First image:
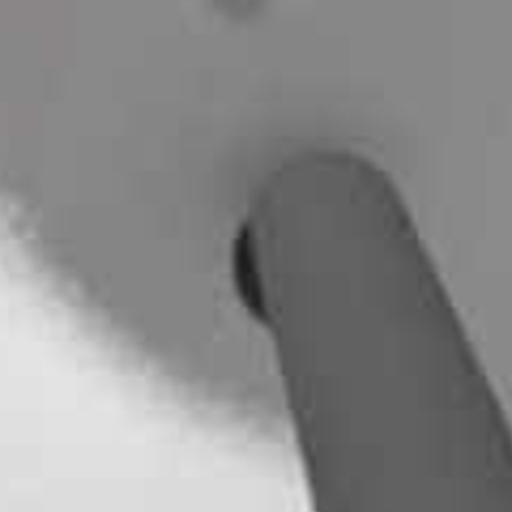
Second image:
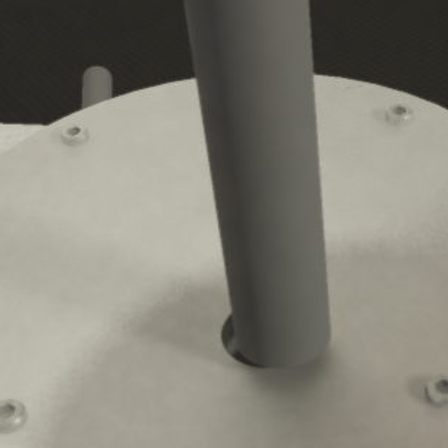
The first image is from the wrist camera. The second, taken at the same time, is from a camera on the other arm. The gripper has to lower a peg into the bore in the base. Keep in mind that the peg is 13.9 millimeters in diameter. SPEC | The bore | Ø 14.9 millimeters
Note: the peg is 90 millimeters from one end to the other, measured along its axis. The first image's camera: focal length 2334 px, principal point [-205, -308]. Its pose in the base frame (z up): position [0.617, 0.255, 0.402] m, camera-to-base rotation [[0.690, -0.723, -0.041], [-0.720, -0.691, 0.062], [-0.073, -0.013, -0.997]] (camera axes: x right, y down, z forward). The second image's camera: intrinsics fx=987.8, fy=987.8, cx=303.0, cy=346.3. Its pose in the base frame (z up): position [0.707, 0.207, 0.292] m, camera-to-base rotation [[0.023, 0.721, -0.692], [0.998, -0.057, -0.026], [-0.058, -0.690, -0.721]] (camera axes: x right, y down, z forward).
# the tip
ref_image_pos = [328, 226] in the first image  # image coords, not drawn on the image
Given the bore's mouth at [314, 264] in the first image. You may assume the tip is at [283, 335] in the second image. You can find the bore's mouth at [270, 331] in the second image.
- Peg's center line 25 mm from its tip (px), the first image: [359, 316]
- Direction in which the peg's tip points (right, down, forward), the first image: [0.13, -0.06, 0.99]
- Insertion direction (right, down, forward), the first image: [0.07, 0.01, 1.00]
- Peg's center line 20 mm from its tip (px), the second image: [270, 221]
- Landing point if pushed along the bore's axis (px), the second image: [284, 347]
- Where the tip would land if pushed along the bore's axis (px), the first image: [324, 221]
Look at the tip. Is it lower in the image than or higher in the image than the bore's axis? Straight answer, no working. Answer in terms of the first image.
Higher
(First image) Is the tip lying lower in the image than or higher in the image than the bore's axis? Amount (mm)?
4.0 mm higher
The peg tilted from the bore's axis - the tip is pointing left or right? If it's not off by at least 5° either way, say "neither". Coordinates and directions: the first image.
neither
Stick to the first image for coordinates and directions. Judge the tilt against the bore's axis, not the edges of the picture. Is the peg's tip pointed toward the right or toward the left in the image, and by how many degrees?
Toward the right, 3°
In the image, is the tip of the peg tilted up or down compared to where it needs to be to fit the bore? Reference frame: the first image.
up
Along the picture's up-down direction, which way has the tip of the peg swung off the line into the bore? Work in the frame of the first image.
Upward
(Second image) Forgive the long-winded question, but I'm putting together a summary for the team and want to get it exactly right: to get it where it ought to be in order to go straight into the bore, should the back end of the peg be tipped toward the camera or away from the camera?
Toward
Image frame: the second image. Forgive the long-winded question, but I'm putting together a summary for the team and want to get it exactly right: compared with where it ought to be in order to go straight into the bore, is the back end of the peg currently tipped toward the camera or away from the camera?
Away
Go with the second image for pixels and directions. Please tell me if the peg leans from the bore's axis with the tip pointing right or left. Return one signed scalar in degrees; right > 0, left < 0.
0
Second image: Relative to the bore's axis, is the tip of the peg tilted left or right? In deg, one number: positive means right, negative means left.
0
